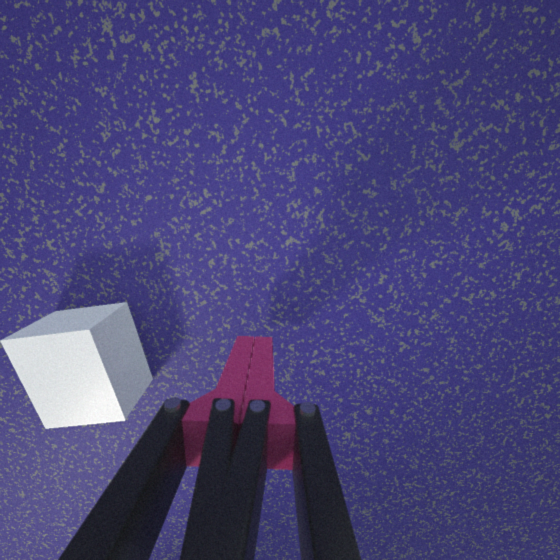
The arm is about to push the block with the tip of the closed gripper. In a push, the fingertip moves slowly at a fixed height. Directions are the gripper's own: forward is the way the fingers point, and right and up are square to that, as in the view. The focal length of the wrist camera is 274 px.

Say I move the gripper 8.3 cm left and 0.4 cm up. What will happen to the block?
It slides, and turns counterclockwise by about 25° (seen from above).
